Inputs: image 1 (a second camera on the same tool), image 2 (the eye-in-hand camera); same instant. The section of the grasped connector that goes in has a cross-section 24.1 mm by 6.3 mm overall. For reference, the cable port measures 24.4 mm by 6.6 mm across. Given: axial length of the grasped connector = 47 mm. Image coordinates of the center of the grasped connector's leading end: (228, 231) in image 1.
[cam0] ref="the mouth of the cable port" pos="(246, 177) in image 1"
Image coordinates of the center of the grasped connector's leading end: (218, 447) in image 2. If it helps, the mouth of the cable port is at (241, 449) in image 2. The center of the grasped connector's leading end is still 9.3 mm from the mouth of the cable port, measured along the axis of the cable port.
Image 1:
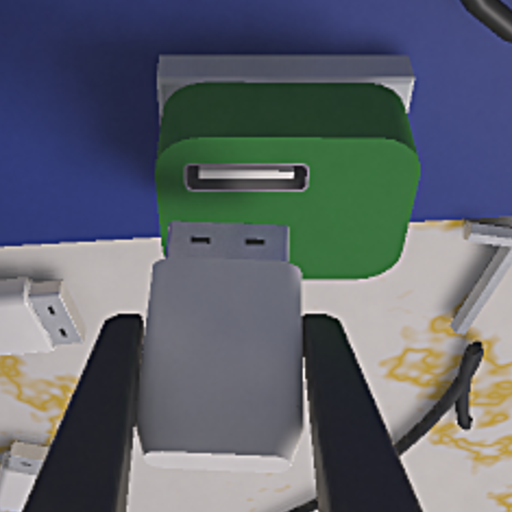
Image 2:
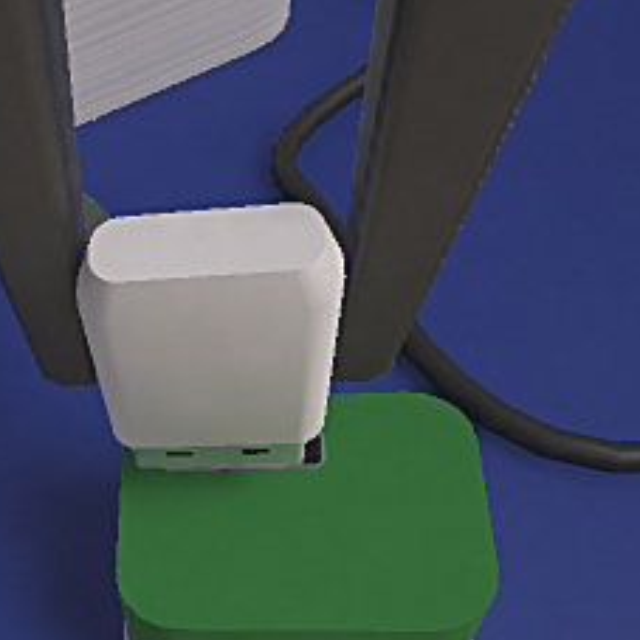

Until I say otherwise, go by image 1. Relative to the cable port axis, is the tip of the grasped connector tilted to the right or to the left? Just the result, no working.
right
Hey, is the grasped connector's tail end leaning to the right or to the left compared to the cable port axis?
left
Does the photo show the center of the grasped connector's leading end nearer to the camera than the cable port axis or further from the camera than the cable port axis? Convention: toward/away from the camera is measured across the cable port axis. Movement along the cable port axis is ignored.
further
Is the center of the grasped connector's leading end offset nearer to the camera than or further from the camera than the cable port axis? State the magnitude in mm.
further, 6 mm
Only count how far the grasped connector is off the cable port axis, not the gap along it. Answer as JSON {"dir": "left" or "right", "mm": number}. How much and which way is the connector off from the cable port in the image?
{"dir": "left", "mm": 3}
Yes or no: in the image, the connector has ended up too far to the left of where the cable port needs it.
Yes
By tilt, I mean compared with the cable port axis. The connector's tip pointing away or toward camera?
toward
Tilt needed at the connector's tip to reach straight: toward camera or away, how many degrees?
Away, 9°
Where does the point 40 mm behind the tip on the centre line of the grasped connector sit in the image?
(218, 423)
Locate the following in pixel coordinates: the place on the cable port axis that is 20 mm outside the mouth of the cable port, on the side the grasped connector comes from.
(246, 249)
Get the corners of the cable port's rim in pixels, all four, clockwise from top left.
(185, 165), (307, 165), (305, 189), (187, 189)
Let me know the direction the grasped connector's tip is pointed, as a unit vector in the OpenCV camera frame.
[0.05, -0.80, 0.59]
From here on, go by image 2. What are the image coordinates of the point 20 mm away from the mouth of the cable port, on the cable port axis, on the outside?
(243, 365)
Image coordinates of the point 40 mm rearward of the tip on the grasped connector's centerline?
(206, 281)
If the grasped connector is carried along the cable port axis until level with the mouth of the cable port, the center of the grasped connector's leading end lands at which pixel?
(218, 482)
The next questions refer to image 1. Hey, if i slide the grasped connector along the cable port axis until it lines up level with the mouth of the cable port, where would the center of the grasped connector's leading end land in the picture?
(229, 199)
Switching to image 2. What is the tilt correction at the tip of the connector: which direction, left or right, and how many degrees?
Left, 2°
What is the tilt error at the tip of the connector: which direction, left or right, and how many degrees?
Right, 2°
